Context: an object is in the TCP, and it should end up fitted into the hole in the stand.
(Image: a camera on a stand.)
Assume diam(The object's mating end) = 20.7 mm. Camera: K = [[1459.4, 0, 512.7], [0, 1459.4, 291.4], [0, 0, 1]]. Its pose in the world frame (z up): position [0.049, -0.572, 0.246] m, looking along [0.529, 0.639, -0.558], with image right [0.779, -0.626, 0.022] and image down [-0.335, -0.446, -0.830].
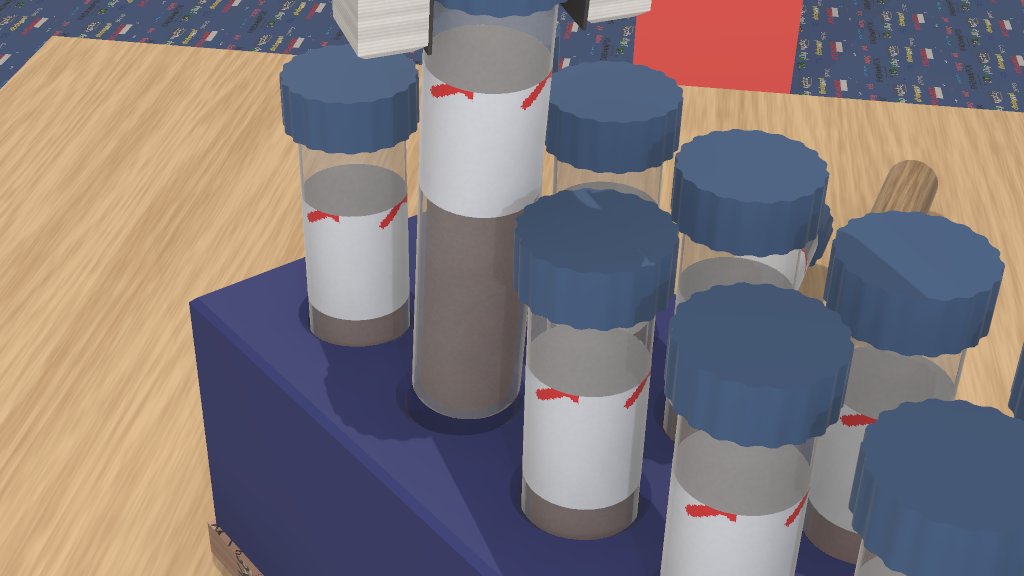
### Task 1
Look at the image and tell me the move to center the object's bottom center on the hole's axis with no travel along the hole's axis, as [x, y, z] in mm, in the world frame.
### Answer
[-0.7, 0.6, 0.0]
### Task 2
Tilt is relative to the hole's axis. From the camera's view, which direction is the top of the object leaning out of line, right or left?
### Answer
Right
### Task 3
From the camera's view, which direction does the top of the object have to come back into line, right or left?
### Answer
Left
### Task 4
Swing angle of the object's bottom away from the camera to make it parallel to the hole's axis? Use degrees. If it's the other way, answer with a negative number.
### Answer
-7
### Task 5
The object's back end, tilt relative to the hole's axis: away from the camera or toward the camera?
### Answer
toward
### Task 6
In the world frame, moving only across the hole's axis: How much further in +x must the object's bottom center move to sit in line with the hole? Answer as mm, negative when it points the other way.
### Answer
-1
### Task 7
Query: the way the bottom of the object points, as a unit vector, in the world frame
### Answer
[0.04, 0.12, -0.99]
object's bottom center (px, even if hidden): (466, 384)
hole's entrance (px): (461, 393)
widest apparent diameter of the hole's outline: 113 px
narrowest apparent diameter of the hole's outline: 69 px
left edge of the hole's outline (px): (404, 393)
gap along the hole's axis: 2 mm
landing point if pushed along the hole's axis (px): (466, 393)
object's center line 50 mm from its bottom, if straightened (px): (467, 153)
